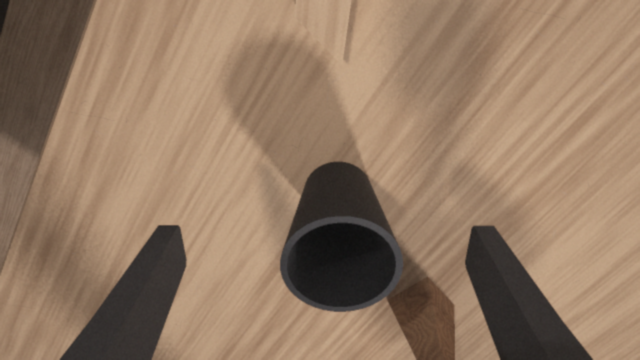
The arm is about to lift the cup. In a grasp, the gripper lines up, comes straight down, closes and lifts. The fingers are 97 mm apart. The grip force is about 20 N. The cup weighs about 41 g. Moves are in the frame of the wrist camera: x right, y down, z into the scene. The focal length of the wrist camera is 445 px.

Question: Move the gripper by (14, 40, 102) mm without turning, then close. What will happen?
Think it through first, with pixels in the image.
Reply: Open fingertips: (262, 287) and (432, 288)
Their height above the table: 55 mm
Way in: clear.
The fingers overlap it by 19 mm from their tips.
They meet a corner or a slope.
That's too steep for friction to hold.
Answer: It slips out as the fingers close.
